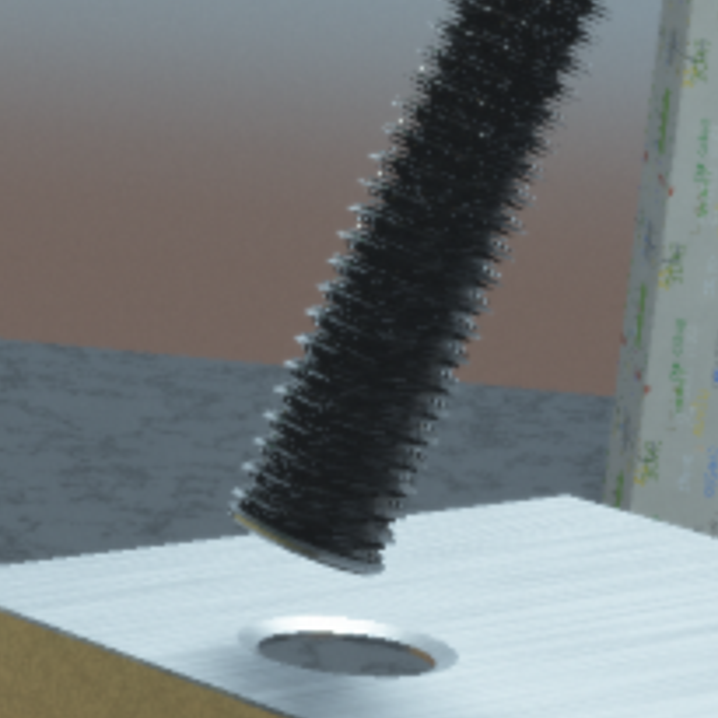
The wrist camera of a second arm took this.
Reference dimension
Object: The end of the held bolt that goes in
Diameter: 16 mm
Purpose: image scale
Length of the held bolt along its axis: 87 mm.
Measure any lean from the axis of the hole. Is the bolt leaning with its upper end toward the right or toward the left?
Its upper end is leaning toward the right.
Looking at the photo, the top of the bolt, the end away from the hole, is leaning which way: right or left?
right
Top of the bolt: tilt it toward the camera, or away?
Toward
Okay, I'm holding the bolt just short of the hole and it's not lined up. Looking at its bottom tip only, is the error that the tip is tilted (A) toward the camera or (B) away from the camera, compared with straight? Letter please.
A
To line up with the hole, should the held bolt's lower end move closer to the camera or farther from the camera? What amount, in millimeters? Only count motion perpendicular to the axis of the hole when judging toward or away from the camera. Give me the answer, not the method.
1 mm farther
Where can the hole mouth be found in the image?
(347, 646)
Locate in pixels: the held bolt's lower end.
(303, 544)
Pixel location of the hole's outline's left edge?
(258, 637)
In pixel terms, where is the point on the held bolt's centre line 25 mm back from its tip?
(406, 293)
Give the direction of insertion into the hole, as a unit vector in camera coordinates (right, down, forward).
[-0.08, 0.97, 0.24]
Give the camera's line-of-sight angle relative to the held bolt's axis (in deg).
81.1
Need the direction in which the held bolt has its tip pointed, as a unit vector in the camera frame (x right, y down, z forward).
[-0.37, 0.91, 0.19]
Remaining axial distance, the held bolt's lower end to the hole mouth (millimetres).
9 mm
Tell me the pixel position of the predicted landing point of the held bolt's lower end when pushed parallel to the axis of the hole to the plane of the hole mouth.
(293, 642)
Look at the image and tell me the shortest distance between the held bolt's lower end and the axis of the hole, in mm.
5
